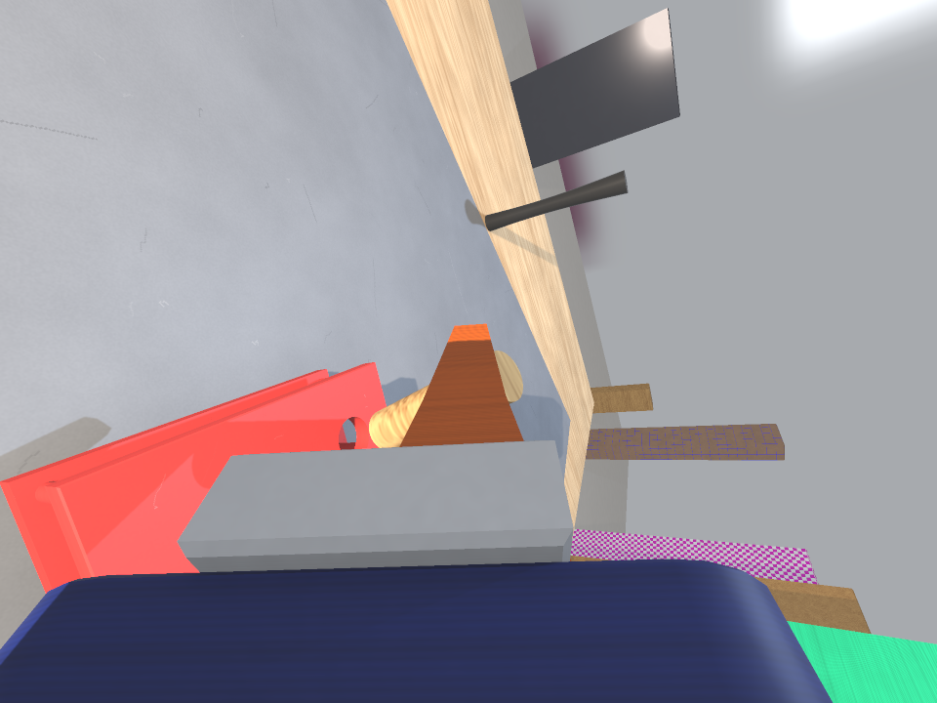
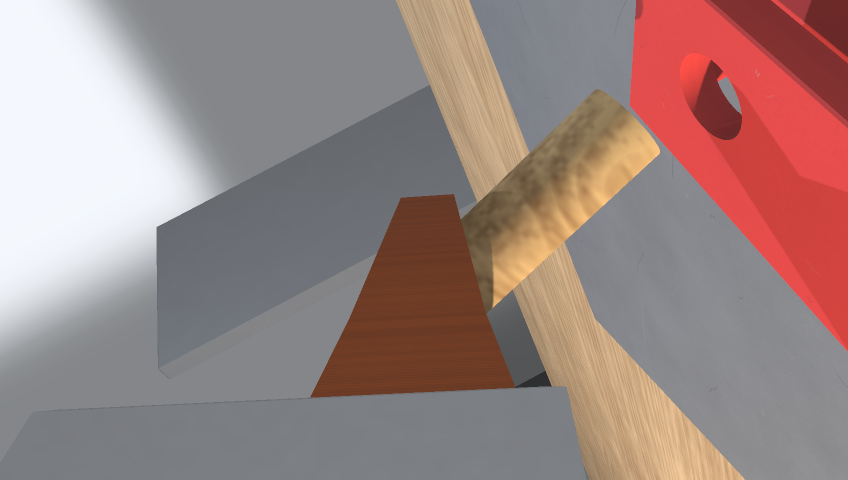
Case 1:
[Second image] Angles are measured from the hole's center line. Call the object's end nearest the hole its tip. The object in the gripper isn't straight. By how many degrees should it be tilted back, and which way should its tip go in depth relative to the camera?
11.5°, tip away from the camera

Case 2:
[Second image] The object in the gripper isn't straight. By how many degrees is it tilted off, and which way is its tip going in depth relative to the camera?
11.5°, tip toward the camera

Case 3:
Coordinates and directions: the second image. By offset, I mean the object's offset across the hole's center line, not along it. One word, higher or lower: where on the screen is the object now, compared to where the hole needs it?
higher

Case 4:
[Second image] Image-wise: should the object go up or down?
Down

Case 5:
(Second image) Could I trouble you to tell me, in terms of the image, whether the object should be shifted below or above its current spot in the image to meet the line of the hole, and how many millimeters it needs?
Below, 2.8 mm

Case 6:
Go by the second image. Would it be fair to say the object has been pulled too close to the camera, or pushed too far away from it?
pushed

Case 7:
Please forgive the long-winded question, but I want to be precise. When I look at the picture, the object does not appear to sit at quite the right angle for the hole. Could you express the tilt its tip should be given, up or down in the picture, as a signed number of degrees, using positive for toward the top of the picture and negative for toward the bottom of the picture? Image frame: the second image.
-16.2°
